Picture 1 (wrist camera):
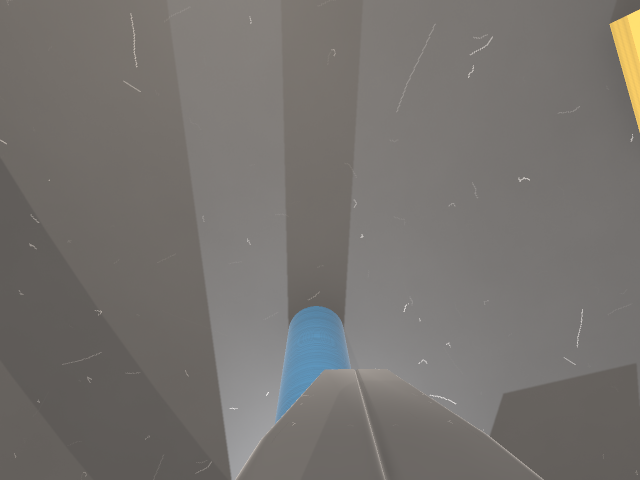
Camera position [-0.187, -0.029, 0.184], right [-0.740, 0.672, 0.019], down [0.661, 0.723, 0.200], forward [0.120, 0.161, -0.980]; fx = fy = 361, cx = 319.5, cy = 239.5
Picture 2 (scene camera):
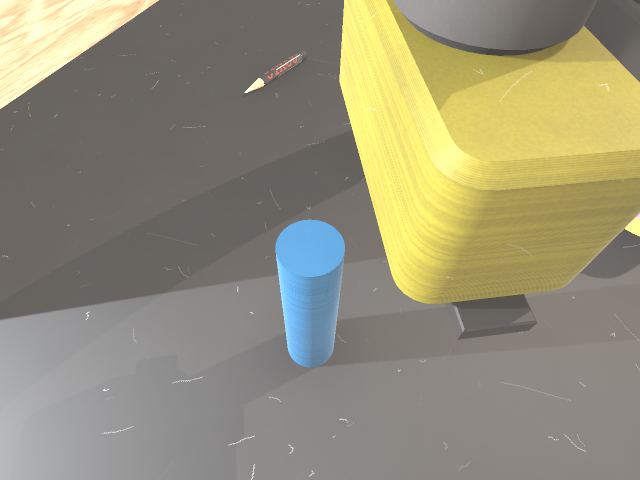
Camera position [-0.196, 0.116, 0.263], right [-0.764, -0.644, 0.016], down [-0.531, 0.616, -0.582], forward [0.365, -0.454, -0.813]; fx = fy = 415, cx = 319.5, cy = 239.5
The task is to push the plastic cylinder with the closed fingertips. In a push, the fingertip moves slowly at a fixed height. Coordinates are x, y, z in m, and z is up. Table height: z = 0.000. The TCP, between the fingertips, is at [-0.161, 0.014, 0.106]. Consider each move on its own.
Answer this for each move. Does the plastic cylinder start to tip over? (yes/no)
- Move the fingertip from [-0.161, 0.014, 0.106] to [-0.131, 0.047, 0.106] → yes
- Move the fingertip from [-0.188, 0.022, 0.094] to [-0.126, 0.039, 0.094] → yes
